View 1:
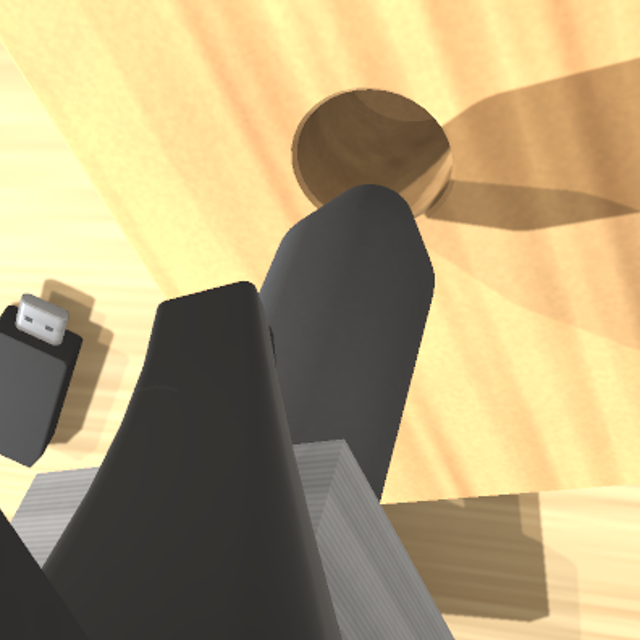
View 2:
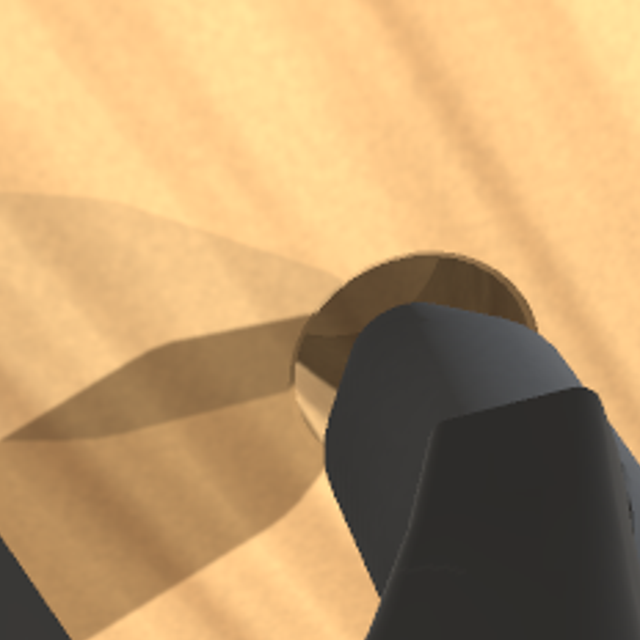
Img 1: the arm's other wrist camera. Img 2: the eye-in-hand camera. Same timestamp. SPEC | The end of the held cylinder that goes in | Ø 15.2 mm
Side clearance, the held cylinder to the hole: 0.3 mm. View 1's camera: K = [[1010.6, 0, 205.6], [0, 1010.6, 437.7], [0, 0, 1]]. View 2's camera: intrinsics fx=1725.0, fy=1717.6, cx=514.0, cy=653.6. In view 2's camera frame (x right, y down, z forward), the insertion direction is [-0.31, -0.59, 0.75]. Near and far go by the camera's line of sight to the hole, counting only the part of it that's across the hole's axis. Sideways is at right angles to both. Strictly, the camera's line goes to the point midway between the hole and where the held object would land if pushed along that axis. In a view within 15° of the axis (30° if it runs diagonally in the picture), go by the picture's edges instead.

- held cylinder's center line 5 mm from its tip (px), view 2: (434, 402)
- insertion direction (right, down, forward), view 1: [0.30, -0.73, 0.61]
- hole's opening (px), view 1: (372, 164)
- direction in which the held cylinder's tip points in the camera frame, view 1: [0.30, -0.73, 0.61]
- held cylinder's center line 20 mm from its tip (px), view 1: (326, 354)

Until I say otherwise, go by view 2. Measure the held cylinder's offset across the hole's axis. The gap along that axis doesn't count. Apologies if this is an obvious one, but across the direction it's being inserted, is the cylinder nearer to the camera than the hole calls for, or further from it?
nearer

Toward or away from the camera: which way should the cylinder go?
Away from the camera
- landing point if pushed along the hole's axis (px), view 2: (393, 331)
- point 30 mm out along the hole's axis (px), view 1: (297, 370)
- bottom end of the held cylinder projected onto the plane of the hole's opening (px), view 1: (381, 193)
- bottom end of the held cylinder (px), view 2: (412, 363)
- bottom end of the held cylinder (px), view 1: (372, 218)
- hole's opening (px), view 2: (417, 373)
